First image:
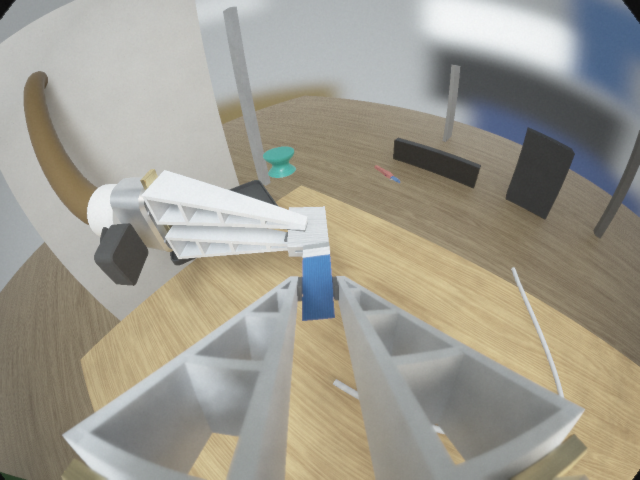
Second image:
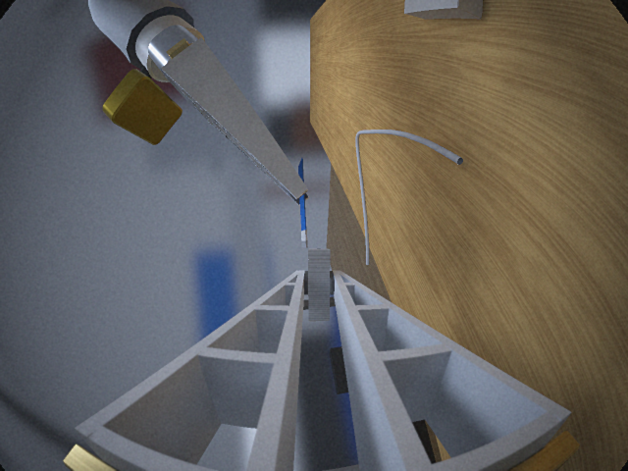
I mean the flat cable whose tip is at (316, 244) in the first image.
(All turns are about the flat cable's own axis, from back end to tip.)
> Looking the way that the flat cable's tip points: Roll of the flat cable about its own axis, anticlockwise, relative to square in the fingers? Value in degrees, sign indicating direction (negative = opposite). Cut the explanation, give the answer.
10.6
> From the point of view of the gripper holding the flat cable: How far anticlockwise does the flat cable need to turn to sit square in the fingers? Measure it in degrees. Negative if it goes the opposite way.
-10.6
